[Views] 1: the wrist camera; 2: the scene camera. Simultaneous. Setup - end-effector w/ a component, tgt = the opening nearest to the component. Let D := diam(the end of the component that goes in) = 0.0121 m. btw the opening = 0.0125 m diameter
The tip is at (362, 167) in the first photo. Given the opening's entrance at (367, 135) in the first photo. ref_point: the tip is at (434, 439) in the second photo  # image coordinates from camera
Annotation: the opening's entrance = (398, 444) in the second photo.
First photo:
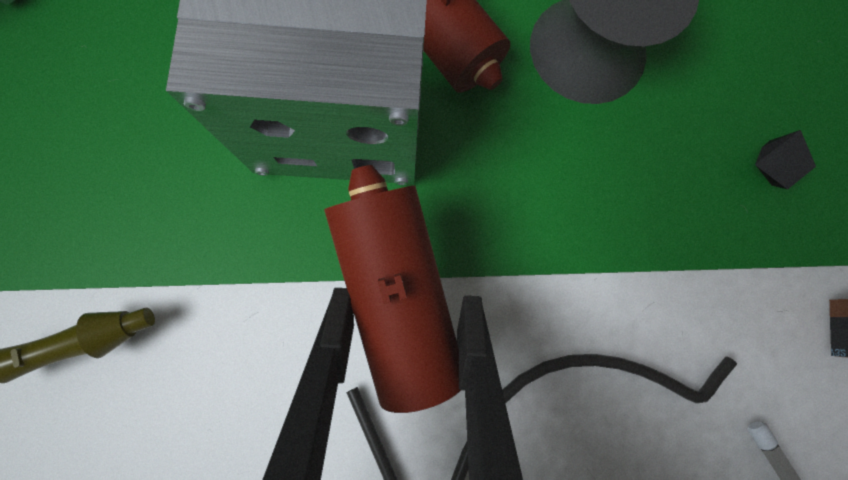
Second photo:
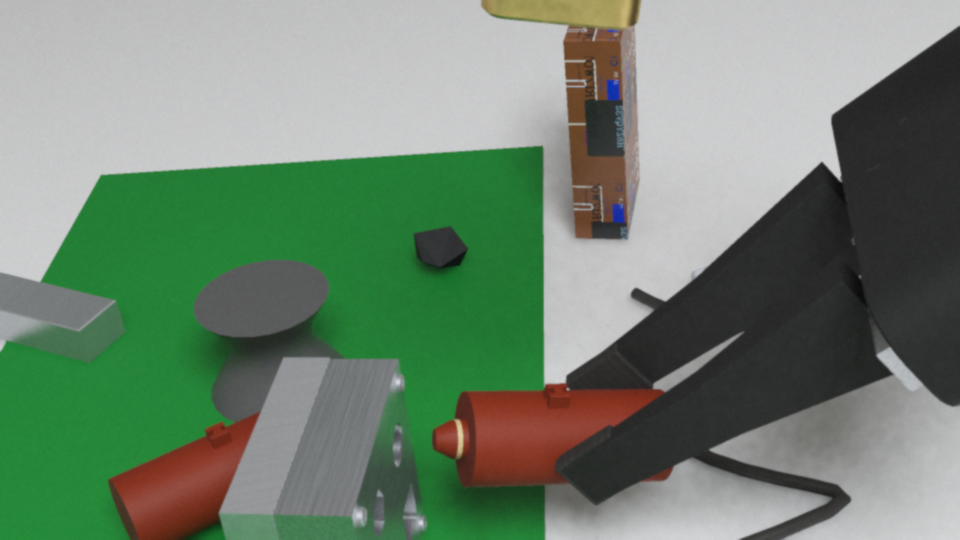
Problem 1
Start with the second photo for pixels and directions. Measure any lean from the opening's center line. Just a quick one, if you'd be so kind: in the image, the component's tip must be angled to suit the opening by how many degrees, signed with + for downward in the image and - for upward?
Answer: -2°

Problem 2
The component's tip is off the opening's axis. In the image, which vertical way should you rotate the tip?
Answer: Up

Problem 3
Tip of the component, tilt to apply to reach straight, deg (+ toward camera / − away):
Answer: -23°

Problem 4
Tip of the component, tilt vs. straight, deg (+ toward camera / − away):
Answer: 23°

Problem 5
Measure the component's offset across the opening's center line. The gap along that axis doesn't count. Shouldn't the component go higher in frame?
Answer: No

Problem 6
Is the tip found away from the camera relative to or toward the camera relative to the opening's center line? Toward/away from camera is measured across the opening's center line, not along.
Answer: toward

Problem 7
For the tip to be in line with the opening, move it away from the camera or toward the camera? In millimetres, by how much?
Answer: 2.0 mm away
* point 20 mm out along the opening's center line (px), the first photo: (362, 194)
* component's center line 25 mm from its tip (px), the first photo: (382, 243)
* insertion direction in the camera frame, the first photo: [0.06, -0.98, 0.17]
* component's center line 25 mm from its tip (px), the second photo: (511, 438)
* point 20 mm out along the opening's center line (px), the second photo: (460, 445)
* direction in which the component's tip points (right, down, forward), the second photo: [-0.97, -0.01, -0.25]
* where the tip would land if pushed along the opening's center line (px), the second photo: (396, 439)
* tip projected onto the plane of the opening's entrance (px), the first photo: (365, 132)

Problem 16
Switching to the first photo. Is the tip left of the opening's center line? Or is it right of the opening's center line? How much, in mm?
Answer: 0.7 mm left

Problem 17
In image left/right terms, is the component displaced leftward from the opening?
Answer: Yes
